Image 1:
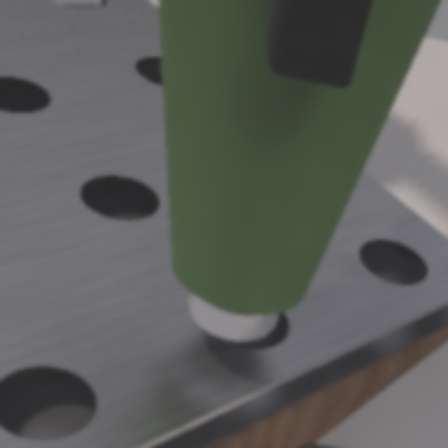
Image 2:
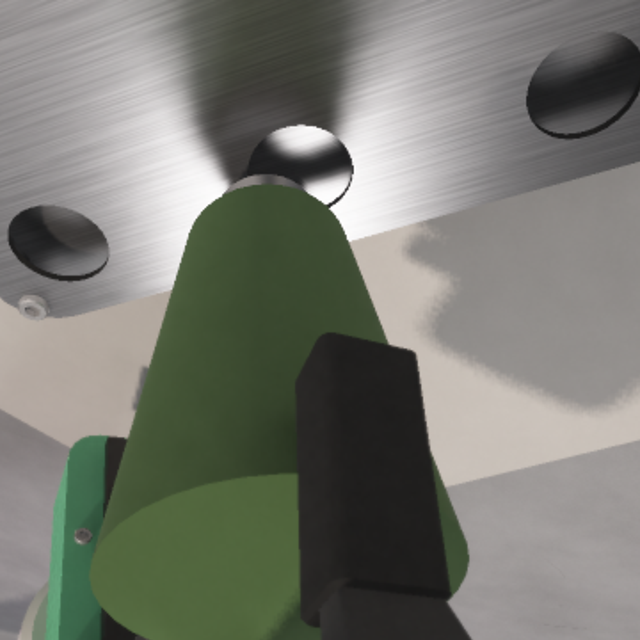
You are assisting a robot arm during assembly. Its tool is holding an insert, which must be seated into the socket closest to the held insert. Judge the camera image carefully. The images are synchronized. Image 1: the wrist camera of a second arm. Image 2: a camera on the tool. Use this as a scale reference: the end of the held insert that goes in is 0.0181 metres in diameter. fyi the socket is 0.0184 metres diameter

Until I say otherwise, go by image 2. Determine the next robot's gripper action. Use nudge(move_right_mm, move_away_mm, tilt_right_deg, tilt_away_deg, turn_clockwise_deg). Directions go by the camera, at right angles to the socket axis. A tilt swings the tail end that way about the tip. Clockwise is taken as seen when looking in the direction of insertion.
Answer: nudge(6.1, -4.5, -2, 3, 0)
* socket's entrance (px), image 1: [248, 320]
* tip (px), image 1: [232, 313]
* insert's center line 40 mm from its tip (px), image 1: [271, 115]
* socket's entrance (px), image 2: [300, 173]
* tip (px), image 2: [266, 217]
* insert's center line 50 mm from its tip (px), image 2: [276, 444]
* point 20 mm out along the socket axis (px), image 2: [303, 250]
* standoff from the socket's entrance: 6.4 mm
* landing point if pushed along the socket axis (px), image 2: [266, 194]
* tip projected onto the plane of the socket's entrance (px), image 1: [228, 337]
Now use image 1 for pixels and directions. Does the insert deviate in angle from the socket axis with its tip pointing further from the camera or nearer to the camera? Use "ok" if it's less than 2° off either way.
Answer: nearer
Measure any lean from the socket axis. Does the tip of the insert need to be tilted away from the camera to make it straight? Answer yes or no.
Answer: yes
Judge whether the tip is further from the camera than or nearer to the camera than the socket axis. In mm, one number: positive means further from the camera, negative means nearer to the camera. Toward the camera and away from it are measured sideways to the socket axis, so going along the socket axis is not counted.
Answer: -6.8
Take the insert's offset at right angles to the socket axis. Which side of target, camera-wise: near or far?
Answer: Near.
